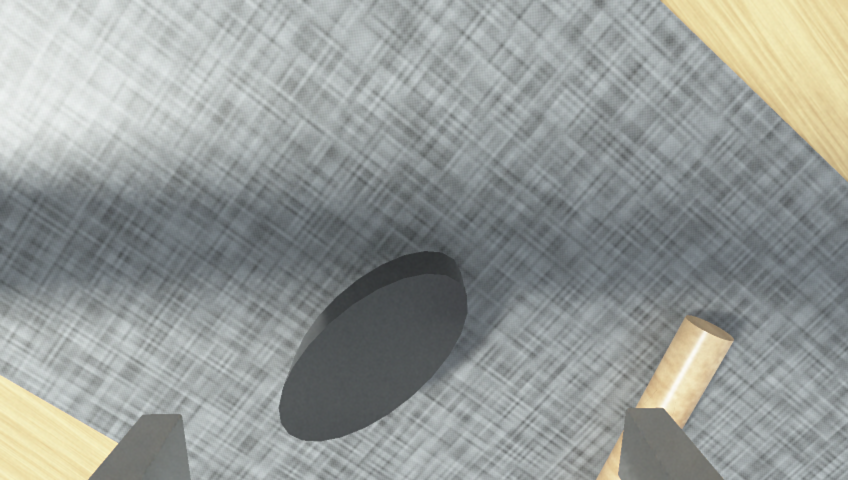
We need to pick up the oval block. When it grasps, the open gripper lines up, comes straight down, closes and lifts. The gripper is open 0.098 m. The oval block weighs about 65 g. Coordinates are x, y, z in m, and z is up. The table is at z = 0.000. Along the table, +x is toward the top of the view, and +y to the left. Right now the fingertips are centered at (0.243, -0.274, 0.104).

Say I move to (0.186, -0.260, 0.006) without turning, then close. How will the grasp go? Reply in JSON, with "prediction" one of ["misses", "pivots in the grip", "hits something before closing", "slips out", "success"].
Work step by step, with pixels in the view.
Open fingertips: (252, 415) and (489, 412)
Their height above the table: 0.006 m
Way in: clear.
The fingers overlap it by 0.019 m from their tips.
They meet a corner or a slope.
That's too steep for friction to hold.
Answer: {"prediction": "slips out"}

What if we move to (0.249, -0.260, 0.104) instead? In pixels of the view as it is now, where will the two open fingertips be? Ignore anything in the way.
(116, 427) and (560, 421)

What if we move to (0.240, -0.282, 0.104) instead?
(222, 461) and (652, 454)

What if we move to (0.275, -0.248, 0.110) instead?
(16, 331) and (518, 327)

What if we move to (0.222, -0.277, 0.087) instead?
(228, 475) and (600, 469)
